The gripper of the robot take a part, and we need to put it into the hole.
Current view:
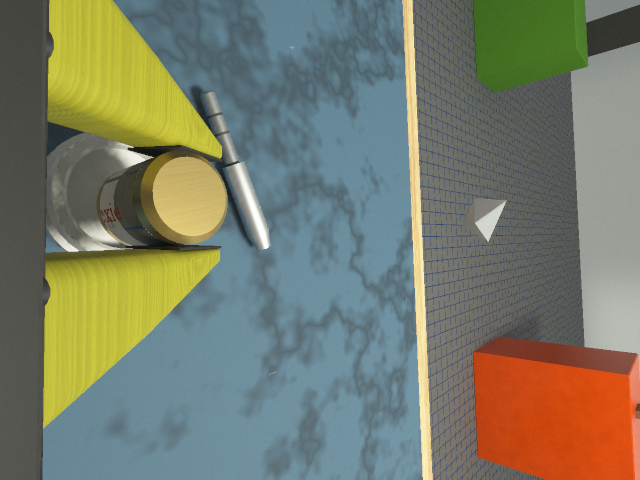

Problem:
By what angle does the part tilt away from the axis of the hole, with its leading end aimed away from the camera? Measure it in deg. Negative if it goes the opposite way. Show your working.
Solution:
If it were straight, the part would be seen about 23° from end-on
It's seen about 24° from end-on
Its rear end leans 24 - 23 = 1° farther from the camera, so its leading end points closer to the camera
Answer: -1
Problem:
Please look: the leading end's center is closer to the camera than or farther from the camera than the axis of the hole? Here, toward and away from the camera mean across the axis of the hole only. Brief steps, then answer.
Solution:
Leading end at (136, 208), hole at (127, 196)
Gap along the axis ≈ 6.9 mm
Pushed straight in, it lands at (127, 210)
Its miss has a component of 4.2 px closer to the camera
Scale that way ≈ 3.14 px/mm
Offset = 4.2 / 3.14 = 1.3 mm
Answer: Closer
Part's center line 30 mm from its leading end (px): (186, 197)
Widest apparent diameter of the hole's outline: 111 px
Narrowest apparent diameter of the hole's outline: 100 px
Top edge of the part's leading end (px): (126, 176)
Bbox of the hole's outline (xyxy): [68, 144, 176, 248]
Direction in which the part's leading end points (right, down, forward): [-0.74, 0.04, 0.67]
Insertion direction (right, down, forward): [-0.74, 0.04, 0.67]
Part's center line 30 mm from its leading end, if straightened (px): (185, 197)
